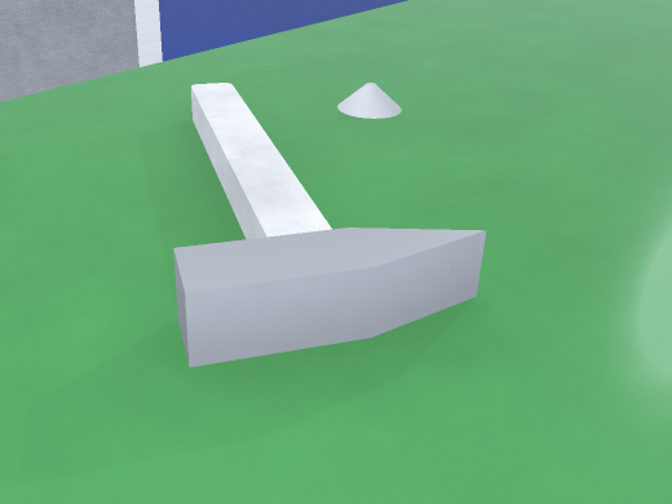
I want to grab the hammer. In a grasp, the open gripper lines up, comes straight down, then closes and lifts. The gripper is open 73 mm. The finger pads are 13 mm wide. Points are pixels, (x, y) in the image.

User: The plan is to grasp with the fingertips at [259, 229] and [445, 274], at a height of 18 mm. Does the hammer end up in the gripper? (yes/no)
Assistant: no
